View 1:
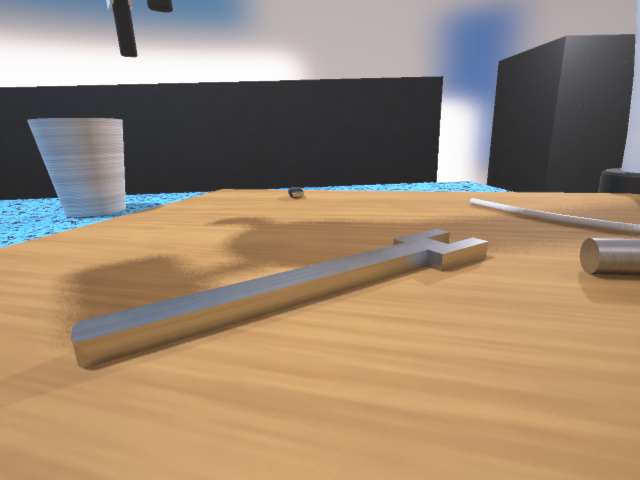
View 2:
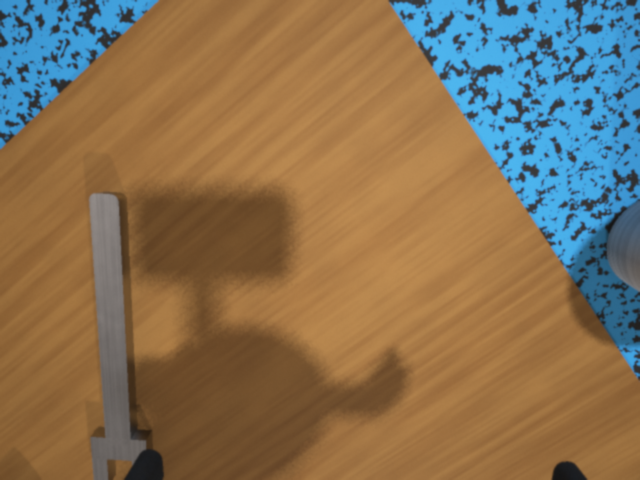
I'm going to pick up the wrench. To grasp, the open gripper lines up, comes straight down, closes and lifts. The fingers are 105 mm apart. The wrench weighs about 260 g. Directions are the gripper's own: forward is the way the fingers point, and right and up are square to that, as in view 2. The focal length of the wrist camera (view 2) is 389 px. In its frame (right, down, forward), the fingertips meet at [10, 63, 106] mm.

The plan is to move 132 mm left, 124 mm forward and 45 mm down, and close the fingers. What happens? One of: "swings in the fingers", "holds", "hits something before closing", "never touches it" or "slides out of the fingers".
holds
